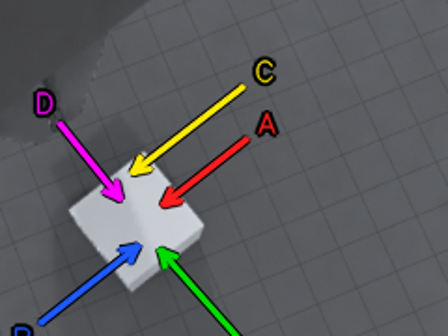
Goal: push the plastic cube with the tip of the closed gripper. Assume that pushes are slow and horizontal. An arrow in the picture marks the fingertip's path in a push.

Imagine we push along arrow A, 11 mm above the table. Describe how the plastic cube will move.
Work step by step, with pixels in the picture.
The push goes from [246, 139] to [163, 204].
In the picture, it goes mostly left.
The center of mass is at [137, 224].
The push's line passes through the center of mass.
Pushing left, through the center of mass, slides it with almost no turn.
Answer: It slides along with almost no turn.
